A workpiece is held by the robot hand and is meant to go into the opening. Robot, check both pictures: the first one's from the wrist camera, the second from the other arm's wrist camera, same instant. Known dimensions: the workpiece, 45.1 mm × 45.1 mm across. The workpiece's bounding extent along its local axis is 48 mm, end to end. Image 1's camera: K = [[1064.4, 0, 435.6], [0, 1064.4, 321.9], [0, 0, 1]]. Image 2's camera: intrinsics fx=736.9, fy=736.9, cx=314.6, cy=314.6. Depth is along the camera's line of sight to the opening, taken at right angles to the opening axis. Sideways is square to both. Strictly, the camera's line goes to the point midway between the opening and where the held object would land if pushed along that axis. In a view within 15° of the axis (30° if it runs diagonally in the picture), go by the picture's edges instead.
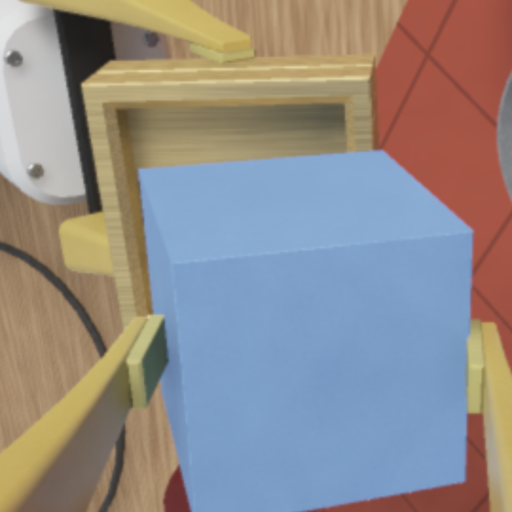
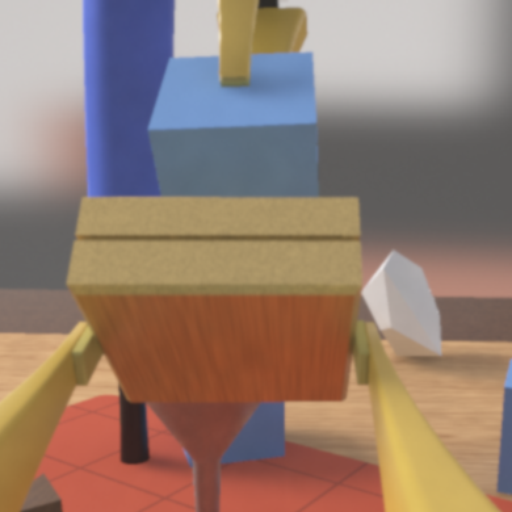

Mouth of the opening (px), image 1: [240, 217]
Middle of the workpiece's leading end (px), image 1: [270, 272]
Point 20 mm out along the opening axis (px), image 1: [224, 251]
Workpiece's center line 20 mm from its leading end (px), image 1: [293, 313]
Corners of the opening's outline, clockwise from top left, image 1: [112, 111], [343, 105], [356, 314], [146, 319]
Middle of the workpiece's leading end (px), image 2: [240, 198]
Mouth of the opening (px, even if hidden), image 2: [232, 270]
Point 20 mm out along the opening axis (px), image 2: [235, 207]
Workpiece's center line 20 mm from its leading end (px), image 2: [244, 163]
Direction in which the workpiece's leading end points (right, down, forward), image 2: [0.02, 0.66, -0.75]
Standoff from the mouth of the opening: 31.4 mm
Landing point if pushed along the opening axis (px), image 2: [235, 292]
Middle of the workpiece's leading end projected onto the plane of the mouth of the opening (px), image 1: [289, 216]
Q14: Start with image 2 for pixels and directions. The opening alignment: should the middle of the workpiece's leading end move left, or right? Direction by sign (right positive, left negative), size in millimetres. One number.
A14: -1.3
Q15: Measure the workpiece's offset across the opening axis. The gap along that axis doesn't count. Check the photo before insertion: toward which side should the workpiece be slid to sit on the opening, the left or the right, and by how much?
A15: The left, 1.3 mm
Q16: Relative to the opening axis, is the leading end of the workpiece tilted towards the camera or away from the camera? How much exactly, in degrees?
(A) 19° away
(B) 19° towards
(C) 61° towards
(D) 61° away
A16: B
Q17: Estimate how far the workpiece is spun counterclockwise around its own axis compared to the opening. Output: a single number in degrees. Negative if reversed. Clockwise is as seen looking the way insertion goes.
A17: -3
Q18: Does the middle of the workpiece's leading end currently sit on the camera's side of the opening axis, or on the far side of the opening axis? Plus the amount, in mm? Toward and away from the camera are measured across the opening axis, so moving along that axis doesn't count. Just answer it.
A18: 10.8 mm to the far side
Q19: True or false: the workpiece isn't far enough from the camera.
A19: False
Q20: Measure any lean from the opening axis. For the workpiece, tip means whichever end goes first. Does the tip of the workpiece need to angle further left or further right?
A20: Further right
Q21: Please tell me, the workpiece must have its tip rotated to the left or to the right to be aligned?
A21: To the right.
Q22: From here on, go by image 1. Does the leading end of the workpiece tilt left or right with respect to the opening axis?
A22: Left
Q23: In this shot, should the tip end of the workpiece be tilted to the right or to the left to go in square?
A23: It should be tilted to the right.
